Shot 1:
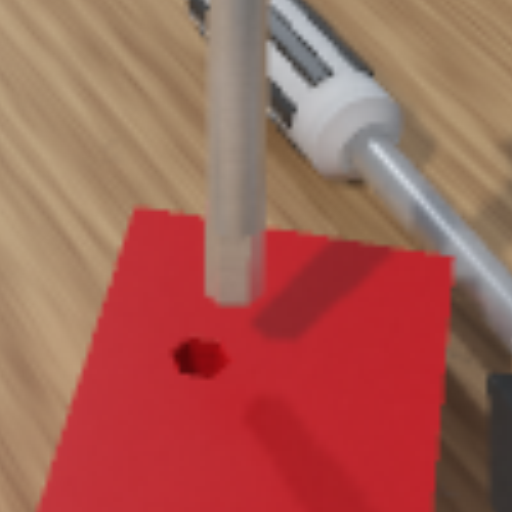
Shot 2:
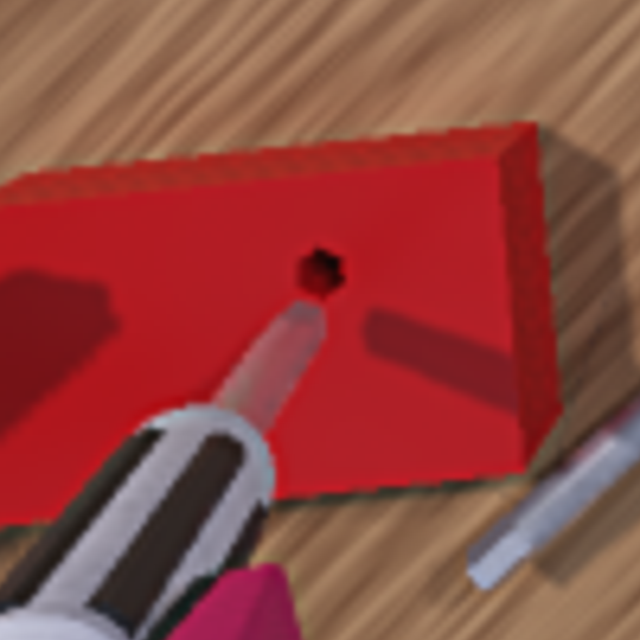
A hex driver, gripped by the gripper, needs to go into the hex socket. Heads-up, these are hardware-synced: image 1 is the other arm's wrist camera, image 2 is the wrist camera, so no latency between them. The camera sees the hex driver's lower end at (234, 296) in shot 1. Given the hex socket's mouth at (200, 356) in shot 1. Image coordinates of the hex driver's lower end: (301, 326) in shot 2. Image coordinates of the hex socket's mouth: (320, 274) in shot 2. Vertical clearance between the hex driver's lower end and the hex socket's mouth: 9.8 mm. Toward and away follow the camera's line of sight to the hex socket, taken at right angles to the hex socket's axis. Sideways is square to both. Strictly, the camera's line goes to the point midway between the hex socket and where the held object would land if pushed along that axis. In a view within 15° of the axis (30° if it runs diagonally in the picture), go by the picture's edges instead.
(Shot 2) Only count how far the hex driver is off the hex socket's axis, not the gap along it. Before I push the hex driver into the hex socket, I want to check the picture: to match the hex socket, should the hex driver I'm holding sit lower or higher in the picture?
higher

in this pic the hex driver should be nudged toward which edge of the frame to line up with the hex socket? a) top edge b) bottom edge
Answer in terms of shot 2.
a

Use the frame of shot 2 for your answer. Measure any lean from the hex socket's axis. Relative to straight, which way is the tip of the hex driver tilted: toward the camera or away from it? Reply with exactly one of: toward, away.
away

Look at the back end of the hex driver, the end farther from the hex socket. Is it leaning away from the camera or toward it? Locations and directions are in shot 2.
Toward it
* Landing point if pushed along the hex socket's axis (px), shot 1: (230, 352)
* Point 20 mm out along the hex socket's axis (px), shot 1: (207, 238)
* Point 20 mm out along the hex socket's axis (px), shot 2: (251, 331)
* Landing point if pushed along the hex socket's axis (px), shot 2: (332, 298)
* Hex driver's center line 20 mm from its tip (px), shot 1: (236, 150)

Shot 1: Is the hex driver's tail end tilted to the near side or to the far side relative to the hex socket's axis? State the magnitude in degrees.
15° to the far side

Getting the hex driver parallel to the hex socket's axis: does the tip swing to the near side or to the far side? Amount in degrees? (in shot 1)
15° to the far side

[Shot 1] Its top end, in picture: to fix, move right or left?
right

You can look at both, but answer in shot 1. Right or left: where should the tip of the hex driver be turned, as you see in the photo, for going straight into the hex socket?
left
